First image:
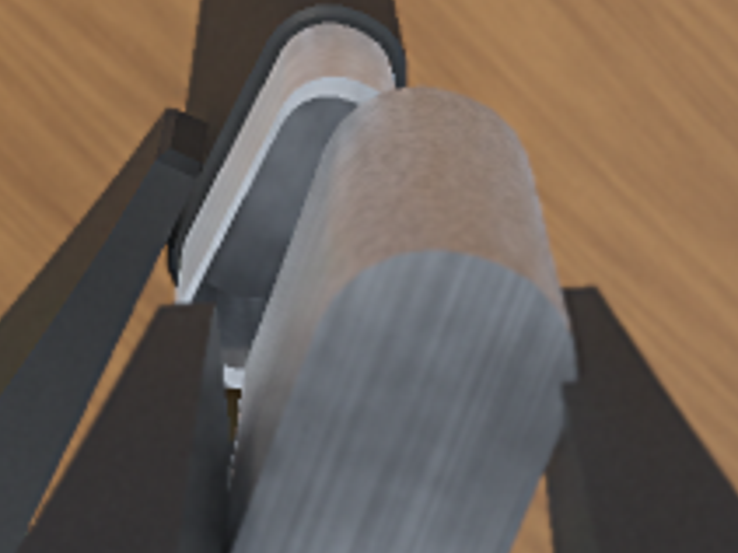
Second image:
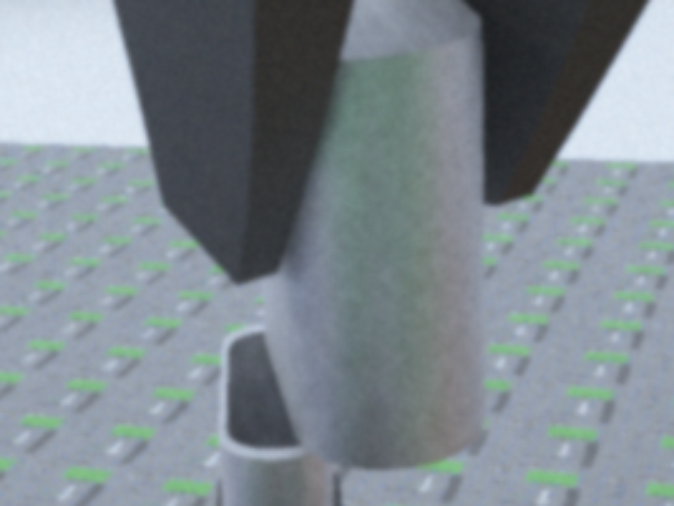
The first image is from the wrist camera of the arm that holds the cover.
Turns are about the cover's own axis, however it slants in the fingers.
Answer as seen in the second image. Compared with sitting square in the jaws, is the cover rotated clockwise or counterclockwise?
Clockwise
